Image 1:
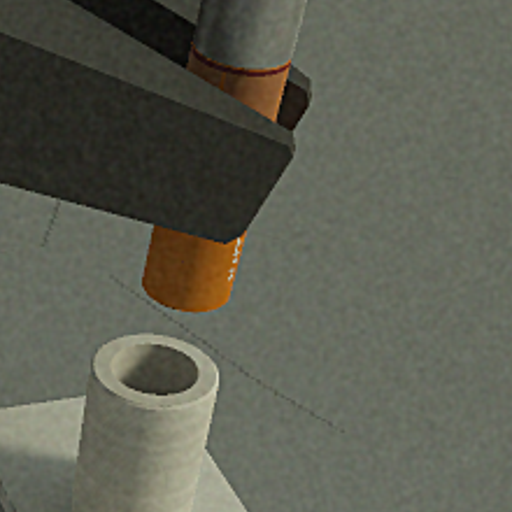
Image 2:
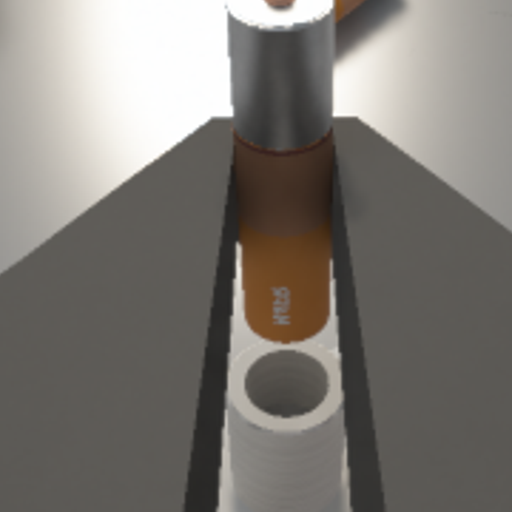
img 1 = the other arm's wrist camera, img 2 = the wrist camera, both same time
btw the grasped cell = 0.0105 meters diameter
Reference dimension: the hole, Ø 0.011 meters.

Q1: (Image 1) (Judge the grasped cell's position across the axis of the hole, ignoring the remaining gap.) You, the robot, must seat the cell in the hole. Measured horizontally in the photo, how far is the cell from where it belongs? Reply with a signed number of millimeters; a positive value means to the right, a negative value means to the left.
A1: +1.9 mm
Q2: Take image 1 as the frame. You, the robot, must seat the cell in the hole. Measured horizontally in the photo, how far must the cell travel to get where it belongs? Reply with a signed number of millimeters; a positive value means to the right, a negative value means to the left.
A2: -1.9 mm
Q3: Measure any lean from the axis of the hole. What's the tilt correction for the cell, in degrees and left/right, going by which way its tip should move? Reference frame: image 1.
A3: 2° right
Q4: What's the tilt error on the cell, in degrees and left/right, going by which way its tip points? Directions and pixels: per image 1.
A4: 2° left
